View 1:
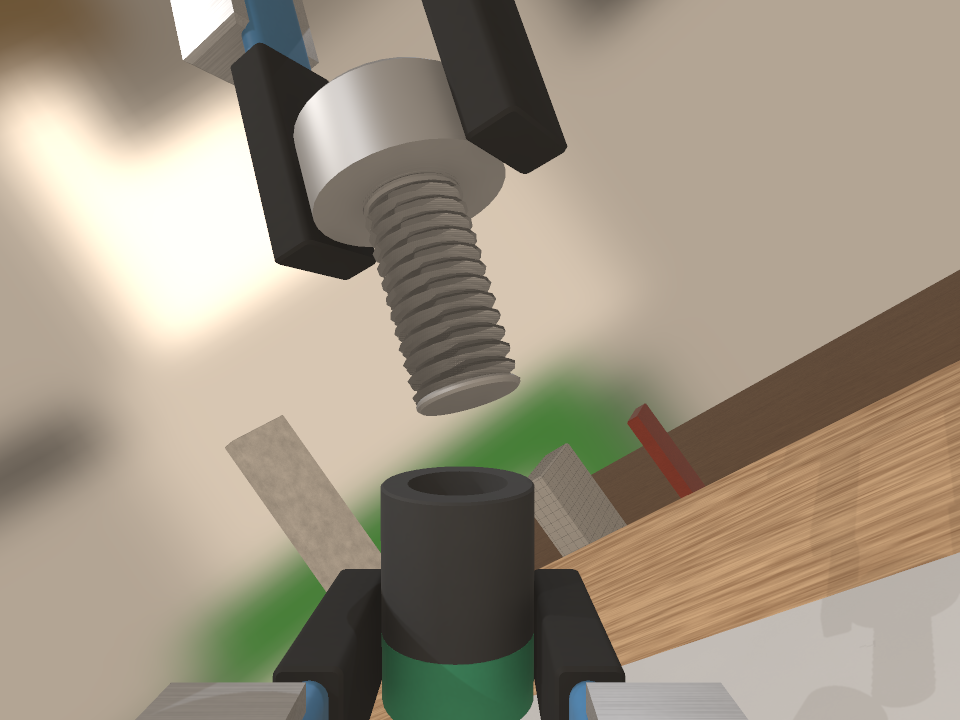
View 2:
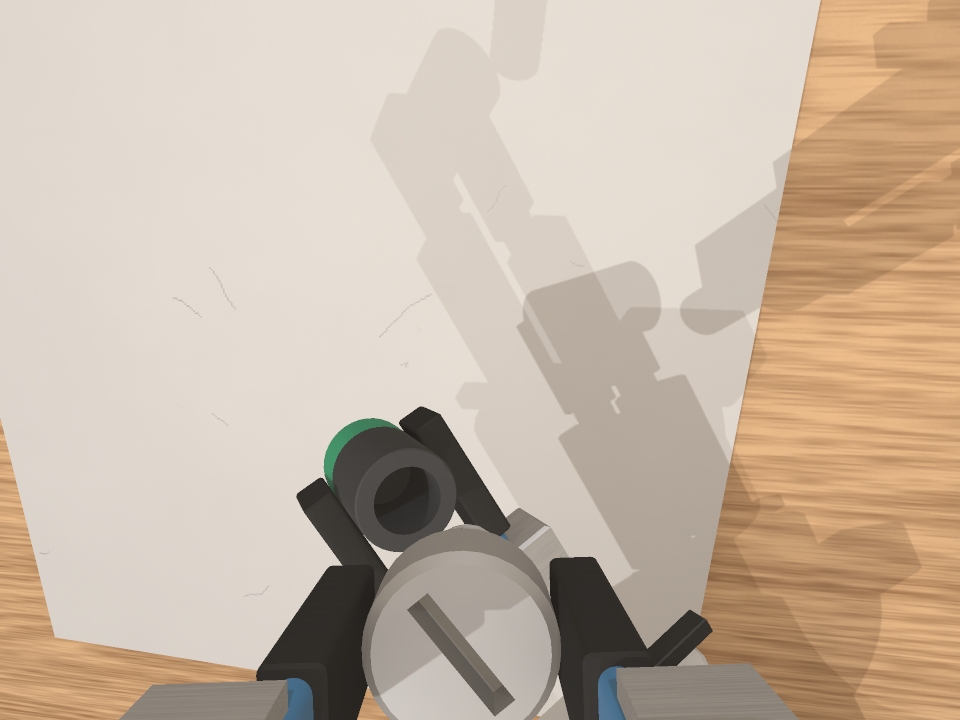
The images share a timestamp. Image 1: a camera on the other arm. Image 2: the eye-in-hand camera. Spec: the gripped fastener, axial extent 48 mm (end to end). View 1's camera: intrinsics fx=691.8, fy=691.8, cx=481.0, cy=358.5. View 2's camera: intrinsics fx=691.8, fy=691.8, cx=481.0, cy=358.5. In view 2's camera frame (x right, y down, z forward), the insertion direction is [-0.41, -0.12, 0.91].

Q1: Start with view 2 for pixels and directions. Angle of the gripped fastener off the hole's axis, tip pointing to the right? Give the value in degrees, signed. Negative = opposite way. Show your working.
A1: Tip at [466, 559]
30 mm back along its center line: [463, 610]
If it were straight, that would be at [530, 622]
The difference has a component of 62.2 px to the left
At about 5.23 px/mm, that's 62.2 / 5.23 = 11.9 mm
Its back end leans asin(11.9 / 30) = 23° that way, so its tip points to the right
=> 23
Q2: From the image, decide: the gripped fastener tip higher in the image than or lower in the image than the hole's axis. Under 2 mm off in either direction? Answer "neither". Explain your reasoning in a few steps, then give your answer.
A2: Tip at [466, 559], hole at [407, 500]
Gap along the axis ≈ 15.1 mm
Pushed straight in, it lands at [441, 534]
Its miss has a component of 39.2 px toward the bottom of the picture
Scale that way ≈ 4.09 px/mm
Offset = 39.2 / 4.09 = 9.6 mm
=> Lower
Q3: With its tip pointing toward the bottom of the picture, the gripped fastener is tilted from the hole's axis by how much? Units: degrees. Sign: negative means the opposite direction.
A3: 7
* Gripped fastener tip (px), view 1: [469, 399]
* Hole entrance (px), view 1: [457, 482]
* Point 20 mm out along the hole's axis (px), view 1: [457, 359]
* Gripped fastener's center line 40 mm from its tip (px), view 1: [399, 159]
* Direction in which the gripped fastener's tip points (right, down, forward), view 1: [0.28, 0.93, -0.25]
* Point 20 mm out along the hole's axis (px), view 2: [438, 530]
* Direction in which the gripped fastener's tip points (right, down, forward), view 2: [-0.01, -0.01, 1.00]
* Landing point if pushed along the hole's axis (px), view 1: [469, 503]
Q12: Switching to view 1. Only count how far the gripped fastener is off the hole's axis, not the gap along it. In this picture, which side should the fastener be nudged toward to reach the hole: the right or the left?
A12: It should be nudged toward the left.
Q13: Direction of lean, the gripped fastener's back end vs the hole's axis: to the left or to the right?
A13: Left
